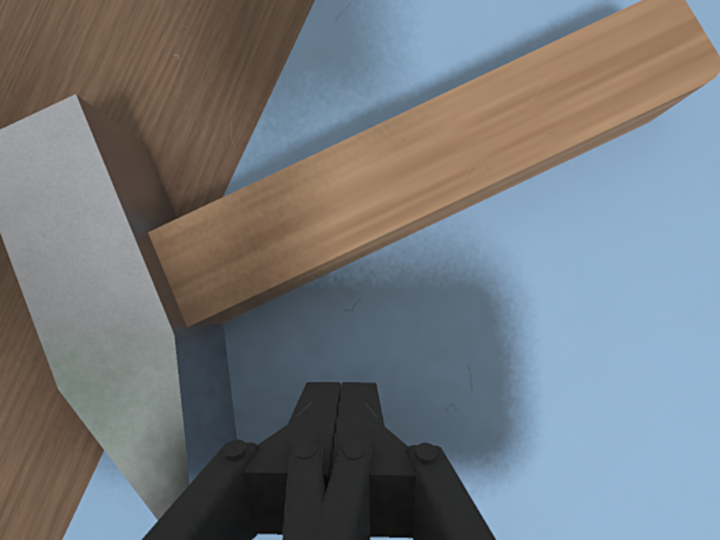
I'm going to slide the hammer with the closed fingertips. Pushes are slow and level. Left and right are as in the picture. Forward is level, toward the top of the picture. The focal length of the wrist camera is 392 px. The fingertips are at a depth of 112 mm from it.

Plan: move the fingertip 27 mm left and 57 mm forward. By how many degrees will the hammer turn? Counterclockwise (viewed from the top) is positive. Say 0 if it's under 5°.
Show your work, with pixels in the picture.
The push goes from [342, 409] to [253, 213].
In the picture, it goes mostly up.
The center of mass is at [151, 280]. Projected to the push's height, it's at [156, 281].
The push's line passes right of the center of mass.
Pushing up, right of the center of mass, turns it counterclockwise.
Answer: 24
